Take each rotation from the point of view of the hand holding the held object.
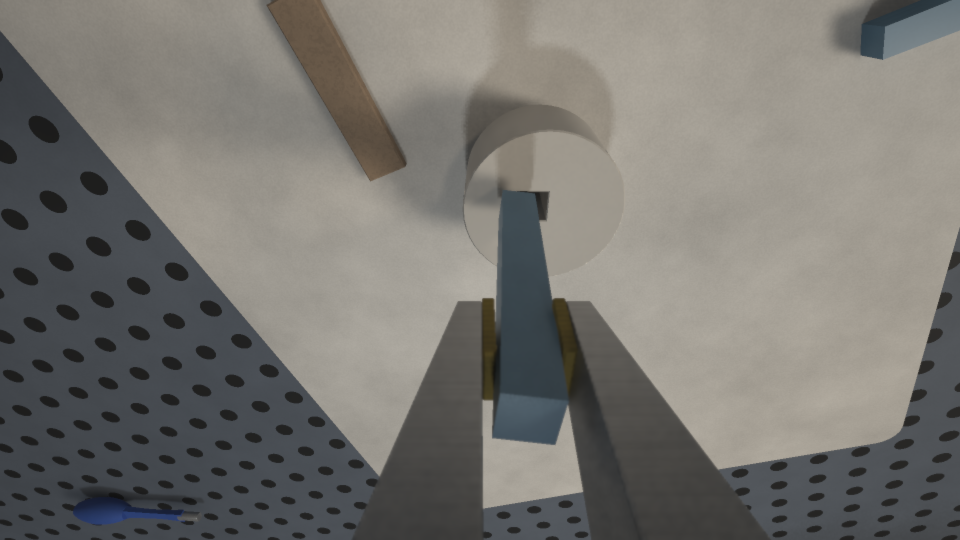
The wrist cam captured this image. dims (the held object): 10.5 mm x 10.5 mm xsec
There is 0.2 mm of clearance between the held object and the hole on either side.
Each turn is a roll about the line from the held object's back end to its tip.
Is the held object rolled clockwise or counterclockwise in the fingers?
clockwise

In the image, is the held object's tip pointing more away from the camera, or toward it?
away
